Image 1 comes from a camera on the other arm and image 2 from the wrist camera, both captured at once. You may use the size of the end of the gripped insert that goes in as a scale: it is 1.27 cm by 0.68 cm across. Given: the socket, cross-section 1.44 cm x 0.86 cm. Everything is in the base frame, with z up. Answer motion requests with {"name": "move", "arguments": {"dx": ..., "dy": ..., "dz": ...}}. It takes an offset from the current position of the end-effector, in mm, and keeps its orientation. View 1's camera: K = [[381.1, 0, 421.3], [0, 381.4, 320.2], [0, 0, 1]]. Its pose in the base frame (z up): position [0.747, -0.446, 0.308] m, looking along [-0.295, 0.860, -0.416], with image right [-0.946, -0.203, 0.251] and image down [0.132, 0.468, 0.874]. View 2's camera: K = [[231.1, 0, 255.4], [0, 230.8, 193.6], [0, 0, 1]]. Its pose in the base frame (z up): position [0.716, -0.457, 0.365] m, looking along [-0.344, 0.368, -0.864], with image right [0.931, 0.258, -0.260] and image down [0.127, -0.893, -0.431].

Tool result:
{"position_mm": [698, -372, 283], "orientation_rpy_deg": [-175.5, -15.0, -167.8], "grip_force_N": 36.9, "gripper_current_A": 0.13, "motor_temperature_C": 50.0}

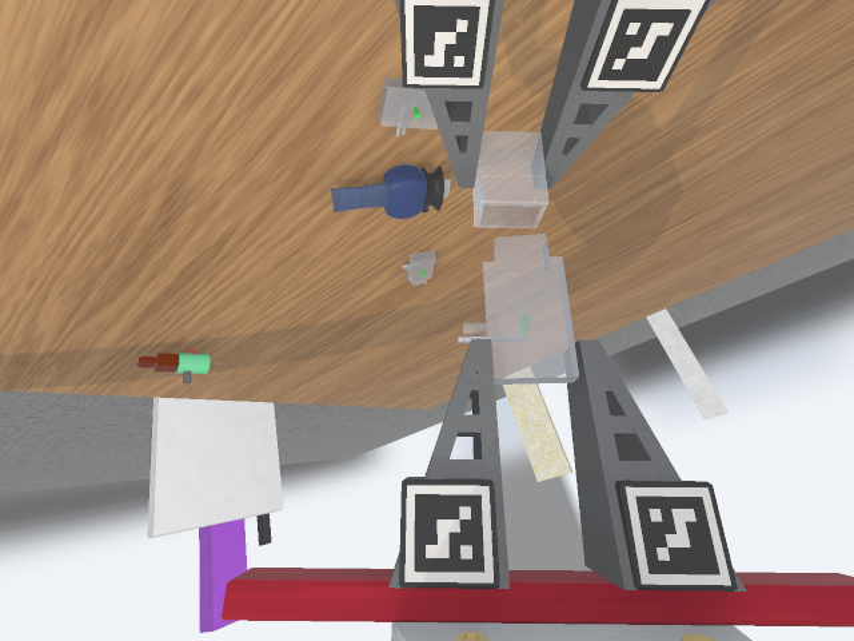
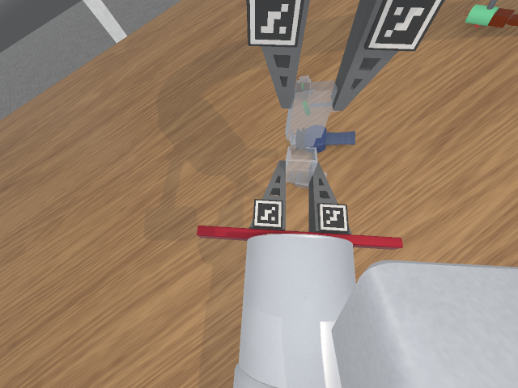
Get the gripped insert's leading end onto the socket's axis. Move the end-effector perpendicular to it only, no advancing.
{"name": "move", "arguments": {"dx": 3, "dy": -1, "dz": -1}}
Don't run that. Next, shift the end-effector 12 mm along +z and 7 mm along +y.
{"name": "move", "arguments": {"dx": 0, "dy": 7, "dz": 12}}
